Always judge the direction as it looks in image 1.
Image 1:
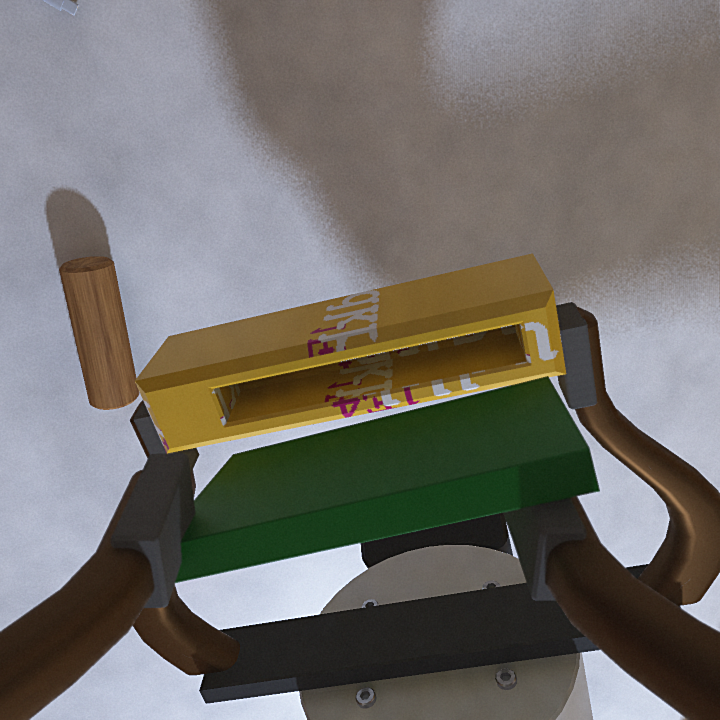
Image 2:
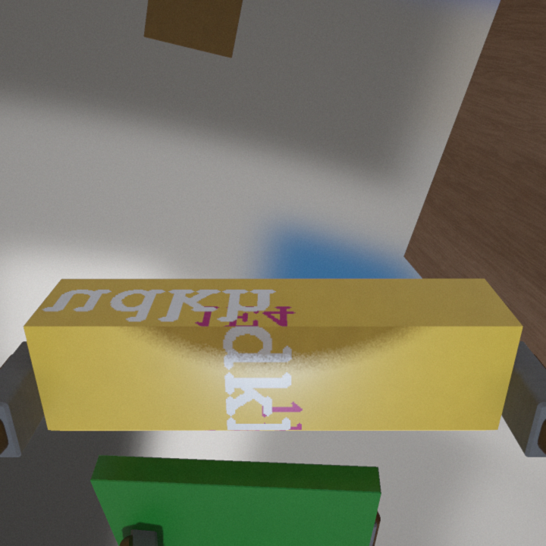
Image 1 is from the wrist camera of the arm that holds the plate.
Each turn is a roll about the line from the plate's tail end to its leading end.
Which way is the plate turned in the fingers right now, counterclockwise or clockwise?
counterclockwise
